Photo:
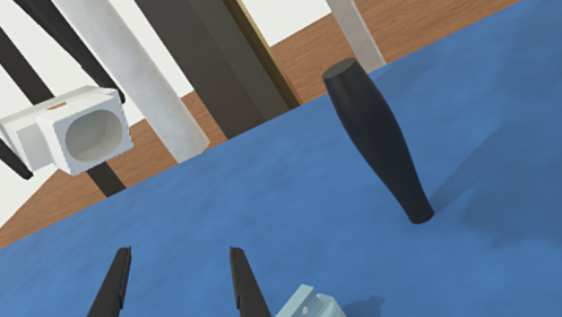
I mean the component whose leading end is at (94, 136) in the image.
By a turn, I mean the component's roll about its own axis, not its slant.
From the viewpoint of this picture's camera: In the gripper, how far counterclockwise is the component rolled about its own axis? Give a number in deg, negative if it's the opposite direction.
-15
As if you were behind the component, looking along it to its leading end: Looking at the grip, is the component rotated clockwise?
No
